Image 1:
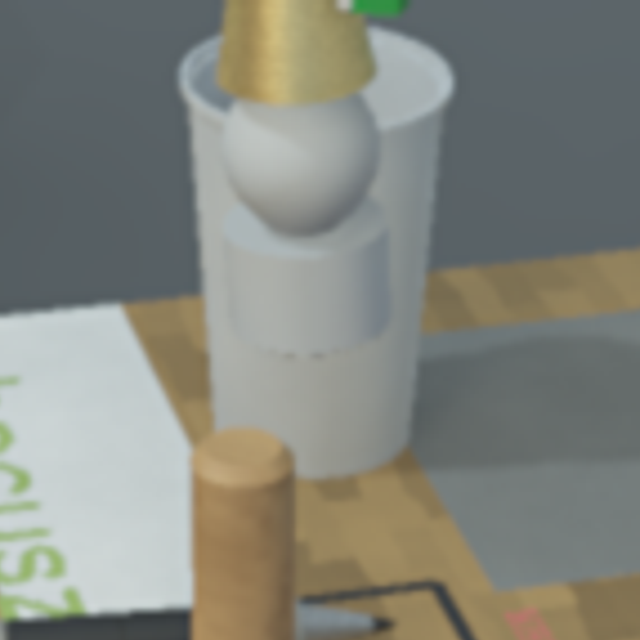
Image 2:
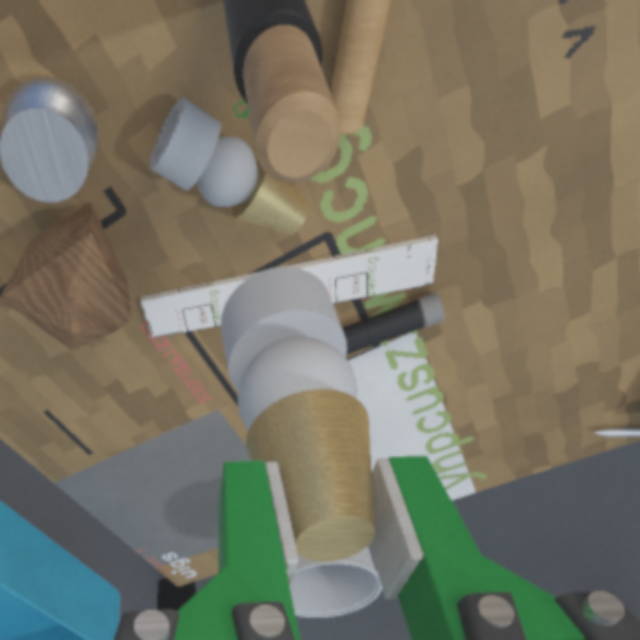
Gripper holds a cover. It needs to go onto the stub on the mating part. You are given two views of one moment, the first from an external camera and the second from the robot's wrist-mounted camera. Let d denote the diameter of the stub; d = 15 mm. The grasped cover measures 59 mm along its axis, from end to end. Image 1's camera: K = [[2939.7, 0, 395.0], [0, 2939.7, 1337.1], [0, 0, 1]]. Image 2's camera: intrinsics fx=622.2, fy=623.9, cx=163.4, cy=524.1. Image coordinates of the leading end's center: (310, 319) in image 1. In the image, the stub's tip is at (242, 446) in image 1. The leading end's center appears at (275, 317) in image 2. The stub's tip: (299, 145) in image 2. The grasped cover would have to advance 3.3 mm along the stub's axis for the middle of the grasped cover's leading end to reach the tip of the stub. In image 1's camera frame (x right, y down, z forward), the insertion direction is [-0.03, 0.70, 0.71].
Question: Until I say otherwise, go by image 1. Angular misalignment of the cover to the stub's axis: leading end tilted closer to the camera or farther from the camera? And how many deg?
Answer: Closer, 1°
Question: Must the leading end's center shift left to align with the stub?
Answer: Yes
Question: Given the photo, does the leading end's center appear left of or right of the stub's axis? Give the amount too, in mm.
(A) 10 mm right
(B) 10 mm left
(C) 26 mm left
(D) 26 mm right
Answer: A
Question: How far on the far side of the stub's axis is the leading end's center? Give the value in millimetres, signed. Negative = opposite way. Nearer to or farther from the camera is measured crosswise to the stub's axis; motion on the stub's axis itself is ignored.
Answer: 31
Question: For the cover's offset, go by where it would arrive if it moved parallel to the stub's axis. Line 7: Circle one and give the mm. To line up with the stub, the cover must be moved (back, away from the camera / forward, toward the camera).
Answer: Forward, toward the camera, 31 mm
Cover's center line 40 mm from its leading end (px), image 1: (295, 40)
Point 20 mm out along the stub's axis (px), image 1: (241, 310)
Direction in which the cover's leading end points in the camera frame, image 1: [0.03, 0.72, 0.70]
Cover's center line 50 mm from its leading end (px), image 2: (323, 497)
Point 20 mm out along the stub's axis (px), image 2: (314, 201)
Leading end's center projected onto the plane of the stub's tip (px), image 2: (273, 307)
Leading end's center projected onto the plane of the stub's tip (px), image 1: (310, 341)
